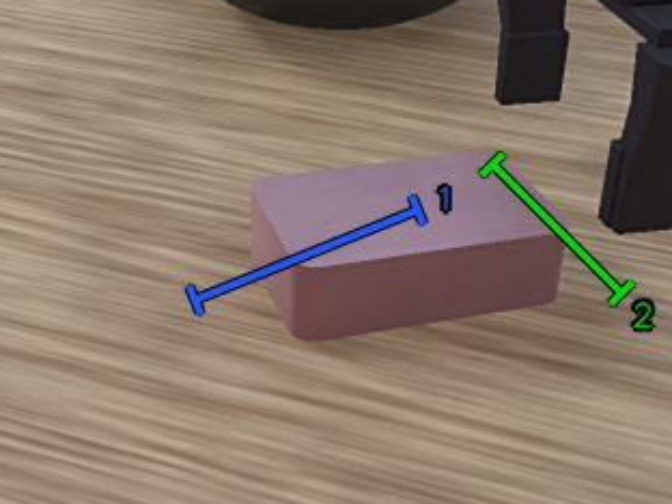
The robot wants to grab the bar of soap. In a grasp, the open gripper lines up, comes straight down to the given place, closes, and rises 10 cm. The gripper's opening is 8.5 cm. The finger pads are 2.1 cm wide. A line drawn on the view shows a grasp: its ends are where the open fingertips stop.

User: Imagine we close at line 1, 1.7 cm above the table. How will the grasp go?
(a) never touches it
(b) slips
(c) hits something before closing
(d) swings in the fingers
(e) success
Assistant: c
